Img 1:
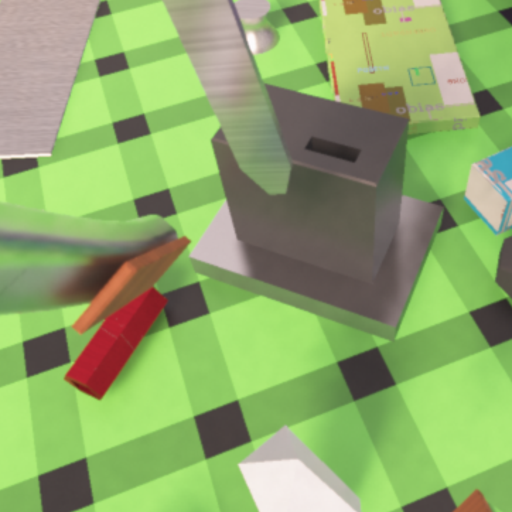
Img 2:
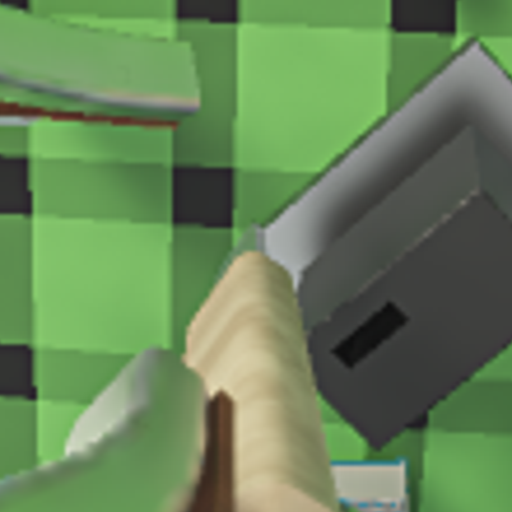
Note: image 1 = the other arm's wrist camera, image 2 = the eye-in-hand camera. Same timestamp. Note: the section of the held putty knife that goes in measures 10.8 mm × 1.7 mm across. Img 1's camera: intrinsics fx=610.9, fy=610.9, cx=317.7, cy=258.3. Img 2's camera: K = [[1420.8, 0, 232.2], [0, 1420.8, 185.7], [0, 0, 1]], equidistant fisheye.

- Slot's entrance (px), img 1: (332, 149)
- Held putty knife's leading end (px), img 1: (277, 192)
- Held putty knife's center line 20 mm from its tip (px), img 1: (246, 118)
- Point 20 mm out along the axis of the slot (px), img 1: (330, 86)
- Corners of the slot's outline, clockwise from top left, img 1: (311, 136), (361, 149), (354, 163), (303, 149)
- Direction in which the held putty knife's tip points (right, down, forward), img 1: [0.24, 0.60, 0.76]
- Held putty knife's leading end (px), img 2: (238, 244)
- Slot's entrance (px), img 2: (370, 335)
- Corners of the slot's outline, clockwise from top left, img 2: (331, 350), (390, 300), (409, 320), (350, 369)
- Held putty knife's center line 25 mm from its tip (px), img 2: (239, 275)
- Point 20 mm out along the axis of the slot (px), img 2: (365, 382)
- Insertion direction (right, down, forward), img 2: [0.13, -0.28, 0.95]
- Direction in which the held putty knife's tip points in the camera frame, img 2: [0.00, -0.14, 0.99]
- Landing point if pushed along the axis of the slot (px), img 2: (250, 215)
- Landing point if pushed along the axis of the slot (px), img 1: (284, 237)

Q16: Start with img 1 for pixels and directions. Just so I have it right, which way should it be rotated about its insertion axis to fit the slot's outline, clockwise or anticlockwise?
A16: Clockwise

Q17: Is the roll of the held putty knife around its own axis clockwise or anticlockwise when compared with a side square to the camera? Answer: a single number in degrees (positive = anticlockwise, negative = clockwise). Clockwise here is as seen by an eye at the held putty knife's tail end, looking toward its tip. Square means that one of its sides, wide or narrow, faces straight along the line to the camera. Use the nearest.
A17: -30

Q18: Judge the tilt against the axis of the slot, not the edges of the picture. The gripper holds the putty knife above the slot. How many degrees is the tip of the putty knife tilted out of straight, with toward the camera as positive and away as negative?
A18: +4°

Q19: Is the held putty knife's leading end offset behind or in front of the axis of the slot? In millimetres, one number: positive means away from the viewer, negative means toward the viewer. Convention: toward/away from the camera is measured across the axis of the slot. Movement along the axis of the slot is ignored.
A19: -26.6
